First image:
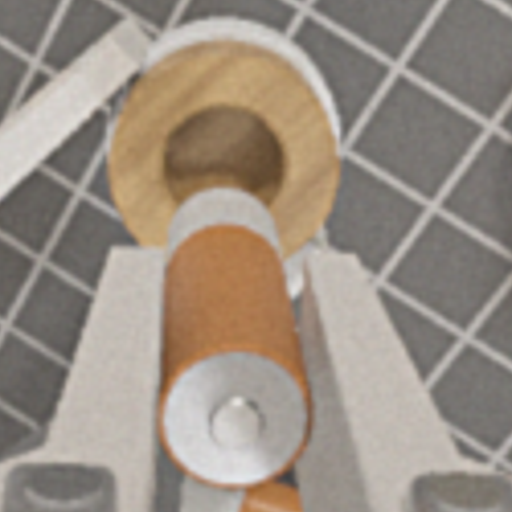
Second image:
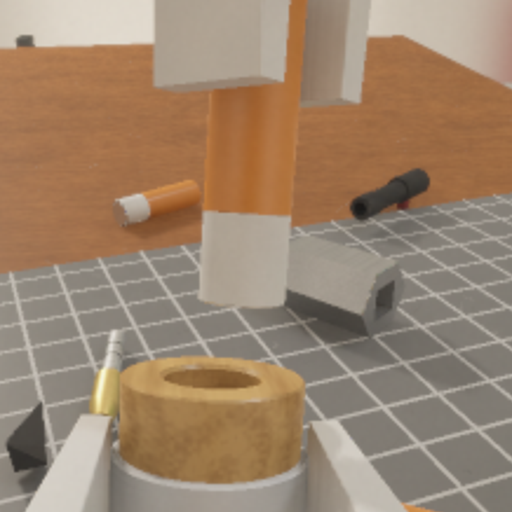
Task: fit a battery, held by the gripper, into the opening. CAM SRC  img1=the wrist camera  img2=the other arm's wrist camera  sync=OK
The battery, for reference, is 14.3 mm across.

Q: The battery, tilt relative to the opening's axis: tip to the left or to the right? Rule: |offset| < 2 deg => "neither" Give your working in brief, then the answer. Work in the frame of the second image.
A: Tip at (241, 302)
30 mm back along its center line: (253, 116)
If it were straight, that would be at (250, 116)
The difference has a component of 3.1 px to the right
At about 6.29 px/mm, that's 3.1 / 6.29 = 0.5 mm
Its tail end leans asin(0.5 / 30) = 1° that way, so its tip points to the left
Answer: neither
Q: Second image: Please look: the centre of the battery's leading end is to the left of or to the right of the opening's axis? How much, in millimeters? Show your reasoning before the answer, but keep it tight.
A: Tip at (241, 302), opening at (212, 375)
Gap along the axis ≈ 13.7 mm
Pushed straight in, it lands at (237, 382)
Its miss has a component of 24.9 px to the right
Scale that way ≈ 5.79 px/mm
Offset = 24.9 / 5.79 = 4.3 mm
Answer: 4.3 mm right
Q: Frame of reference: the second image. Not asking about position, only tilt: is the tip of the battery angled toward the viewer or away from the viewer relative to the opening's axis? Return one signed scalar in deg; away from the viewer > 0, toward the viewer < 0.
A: 0
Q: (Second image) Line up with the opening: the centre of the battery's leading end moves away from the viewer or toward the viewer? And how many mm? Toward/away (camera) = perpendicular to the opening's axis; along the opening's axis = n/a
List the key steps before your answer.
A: The second image: tip at (241, 302), opening at (212, 375)
The first image: tip at (222, 240), opening at (224, 169)
Let g be the gap along the axis, d the offset away from the second image's camera, and s the offset to the right in the second image
s ≈ 4.3 mm
In the second image it looks 12.3 mm out along the axis: 0.97 g + 0.23 d = 12.3
In the first image it looks -0.7 mm across the axis (right is positive): 0.8 d + 0.6 s = -0.7
Solving: g = 13.7 mm, d = -4.1 mm
Answer: 4.1 mm away
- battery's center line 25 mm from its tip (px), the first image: (227, 313)
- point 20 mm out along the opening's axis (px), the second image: (217, 262)
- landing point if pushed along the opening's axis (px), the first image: (221, 209)
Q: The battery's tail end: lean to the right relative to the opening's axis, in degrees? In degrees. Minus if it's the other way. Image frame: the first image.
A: 1
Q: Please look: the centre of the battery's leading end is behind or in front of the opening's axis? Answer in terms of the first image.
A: behind
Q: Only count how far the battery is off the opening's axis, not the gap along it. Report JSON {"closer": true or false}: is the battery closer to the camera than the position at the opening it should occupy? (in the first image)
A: {"closer": false}
